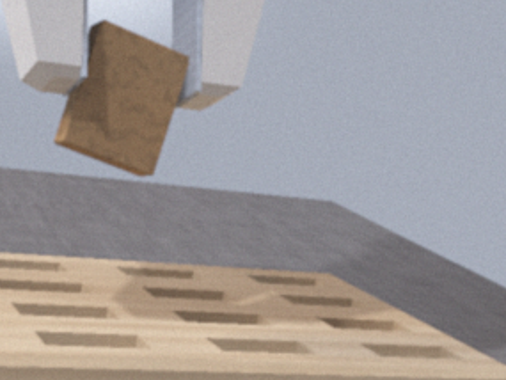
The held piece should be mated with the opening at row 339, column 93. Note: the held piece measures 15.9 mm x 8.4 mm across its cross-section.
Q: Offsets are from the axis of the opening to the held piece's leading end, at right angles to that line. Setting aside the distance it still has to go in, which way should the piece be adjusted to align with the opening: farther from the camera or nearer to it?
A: Nearer

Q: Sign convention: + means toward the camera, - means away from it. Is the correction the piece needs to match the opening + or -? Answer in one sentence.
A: The correction is +.

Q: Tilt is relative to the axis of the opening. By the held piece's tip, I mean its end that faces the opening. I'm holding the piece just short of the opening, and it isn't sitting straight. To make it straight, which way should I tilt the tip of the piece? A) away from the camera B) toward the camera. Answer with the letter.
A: A

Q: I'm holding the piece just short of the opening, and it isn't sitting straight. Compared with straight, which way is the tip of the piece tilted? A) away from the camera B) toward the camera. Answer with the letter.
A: B

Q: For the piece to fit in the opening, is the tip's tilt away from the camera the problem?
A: No

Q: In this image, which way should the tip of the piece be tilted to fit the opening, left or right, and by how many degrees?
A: Right, 13.4 degrees

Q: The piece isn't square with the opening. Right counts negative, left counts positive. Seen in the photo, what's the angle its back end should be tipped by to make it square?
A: 13.4°
